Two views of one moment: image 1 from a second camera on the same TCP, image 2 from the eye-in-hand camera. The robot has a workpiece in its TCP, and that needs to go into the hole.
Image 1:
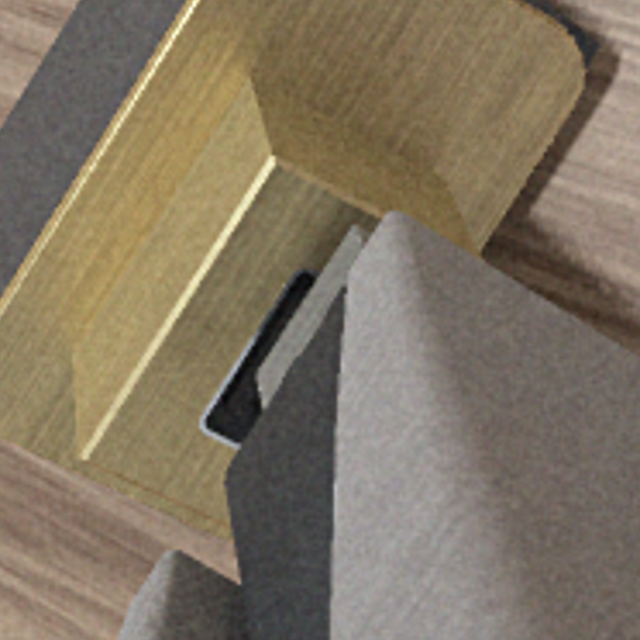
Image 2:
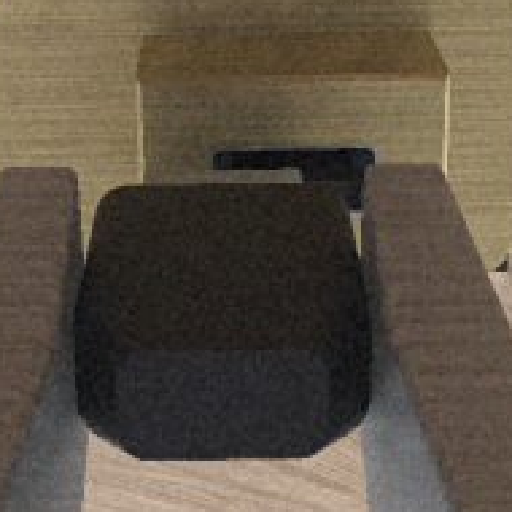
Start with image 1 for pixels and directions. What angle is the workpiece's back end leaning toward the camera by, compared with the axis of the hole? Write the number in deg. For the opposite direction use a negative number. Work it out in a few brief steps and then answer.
If it were straight, the workpiece would be seen about 27° from end-on
It's seen about 27° from end-on
Its back end leans 27 - 27 = 0°
Final answer: 0
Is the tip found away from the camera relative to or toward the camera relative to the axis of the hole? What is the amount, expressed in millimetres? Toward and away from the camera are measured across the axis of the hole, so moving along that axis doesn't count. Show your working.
Image 1: tip at x=332, y=313, hole at x=284, y=364
Image 2: tip at x=222, y=196, hole at x=293, y=181
Let g be the gap along the axis, d the offset away from image 1's camera, and s the offset to the right in image 1
s ≈ 3.9 mm
In image 1 it looks -2.2 mm out along the axis: 0.47 g + 0.88 d - 0.02 s = -2.2
In image 2 it looks 0.4 mm out along the axis: 0.3 g - 0.59 d - 0.75 s = 0.4
Solving: g = 3.1 mm, d = -4.1 mm
Final answer: toward, 4.1 mm
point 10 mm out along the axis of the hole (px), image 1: x=302, y=440
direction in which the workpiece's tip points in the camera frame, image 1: [-0.21, -0.26, 0.94]
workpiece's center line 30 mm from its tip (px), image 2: x=223, y=349
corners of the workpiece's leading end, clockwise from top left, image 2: x=143, y=169, x=300, y=167, x=300, y=223, x=144, y=225
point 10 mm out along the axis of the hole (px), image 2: x=299, y=222
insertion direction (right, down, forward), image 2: [-0.03, -0.39, 0.92]
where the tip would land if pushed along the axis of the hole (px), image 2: x=222, y=184
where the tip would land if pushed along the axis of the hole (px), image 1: x=326, y=292
